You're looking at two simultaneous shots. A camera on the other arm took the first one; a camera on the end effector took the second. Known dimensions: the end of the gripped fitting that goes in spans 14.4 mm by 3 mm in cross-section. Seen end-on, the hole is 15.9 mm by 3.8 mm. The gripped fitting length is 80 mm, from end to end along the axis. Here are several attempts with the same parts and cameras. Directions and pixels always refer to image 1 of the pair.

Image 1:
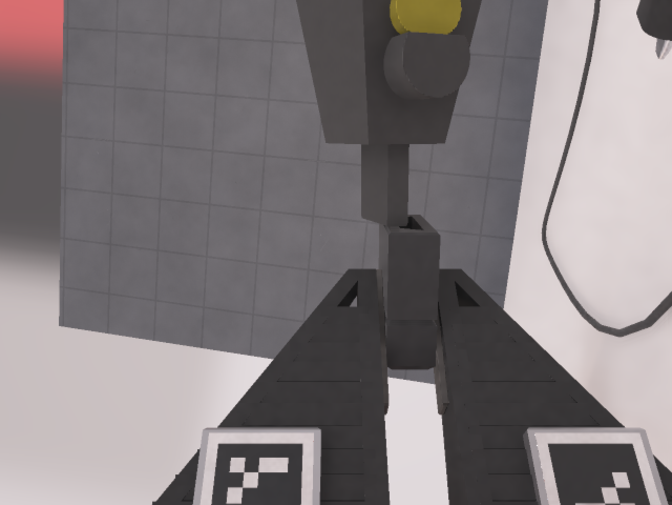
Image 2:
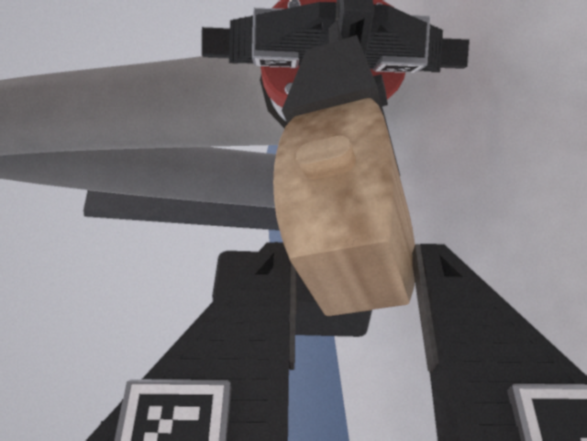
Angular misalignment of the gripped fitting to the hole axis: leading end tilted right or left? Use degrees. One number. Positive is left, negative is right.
-0.3
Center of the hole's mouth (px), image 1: (407, 222)
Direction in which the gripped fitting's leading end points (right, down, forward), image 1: [0.00, 0.98, 0.20]

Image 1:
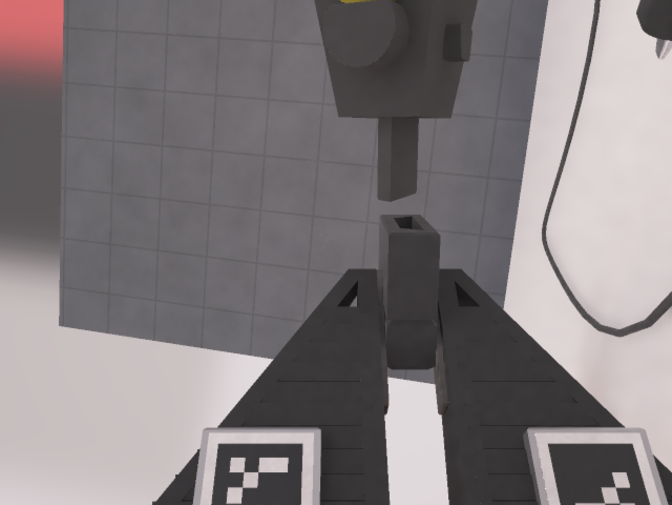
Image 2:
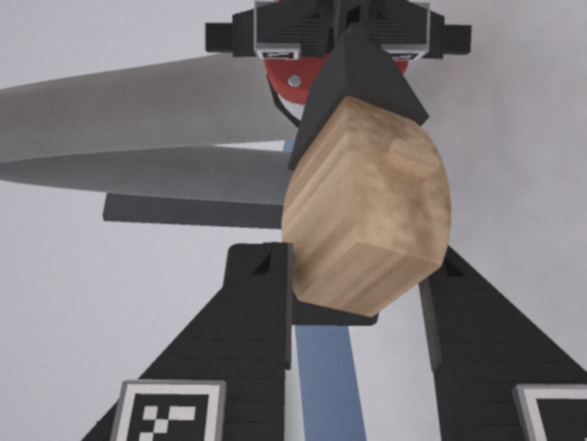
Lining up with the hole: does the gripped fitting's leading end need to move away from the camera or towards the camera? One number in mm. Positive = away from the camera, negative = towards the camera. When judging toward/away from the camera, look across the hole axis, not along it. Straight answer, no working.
0
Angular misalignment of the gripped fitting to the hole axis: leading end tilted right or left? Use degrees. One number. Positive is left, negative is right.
0.0
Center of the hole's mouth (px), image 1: (407, 222)
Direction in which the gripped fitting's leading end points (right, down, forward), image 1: [0.00, 0.98, 0.21]

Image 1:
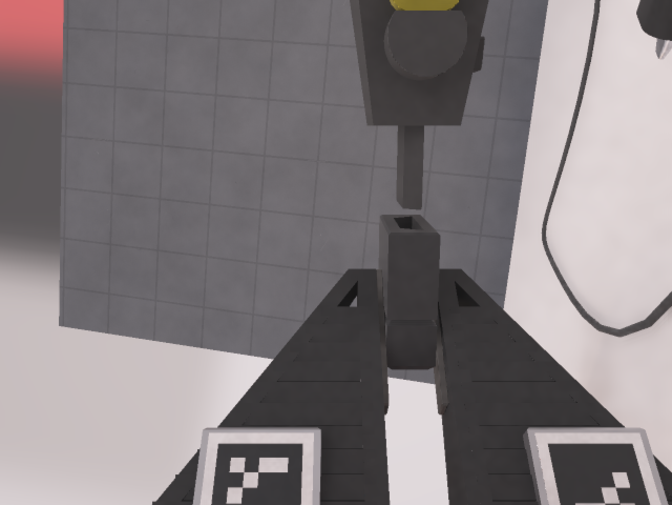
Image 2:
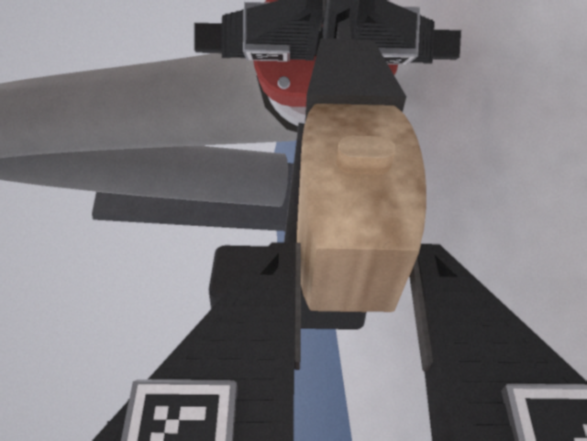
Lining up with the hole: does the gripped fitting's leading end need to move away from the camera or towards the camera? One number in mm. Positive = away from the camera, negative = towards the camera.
0
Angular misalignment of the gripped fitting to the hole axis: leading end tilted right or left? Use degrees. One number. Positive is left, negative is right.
0.0
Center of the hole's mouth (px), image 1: (407, 222)
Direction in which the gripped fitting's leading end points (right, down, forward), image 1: [0.00, 0.98, 0.21]

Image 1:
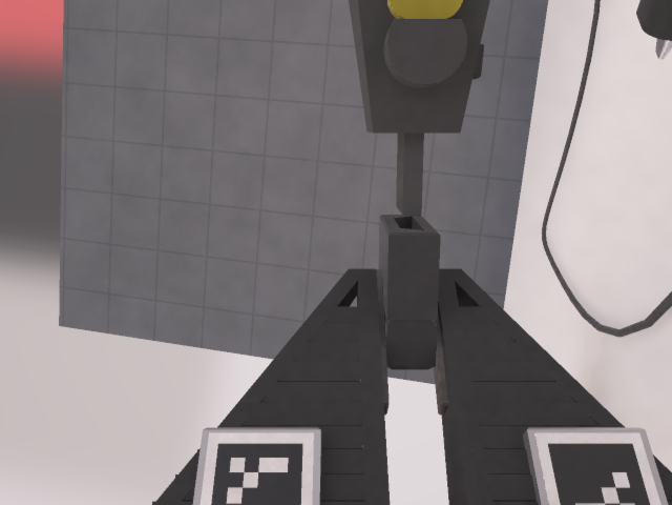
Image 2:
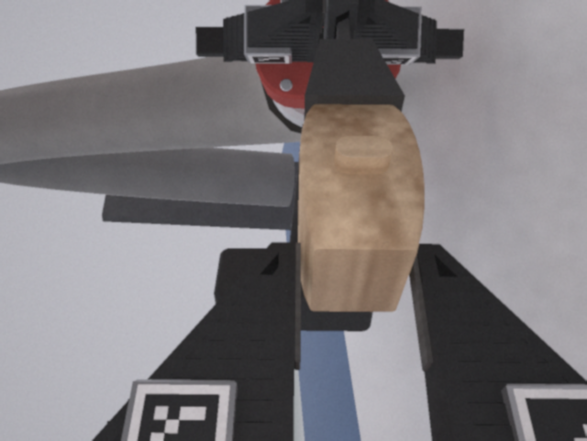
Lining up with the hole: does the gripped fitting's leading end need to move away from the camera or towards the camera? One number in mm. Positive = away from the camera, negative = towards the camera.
0
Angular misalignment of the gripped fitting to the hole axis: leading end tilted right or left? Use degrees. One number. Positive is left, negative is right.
0.0
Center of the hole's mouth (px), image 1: (407, 222)
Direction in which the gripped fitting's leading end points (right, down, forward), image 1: [0.00, 0.98, 0.21]
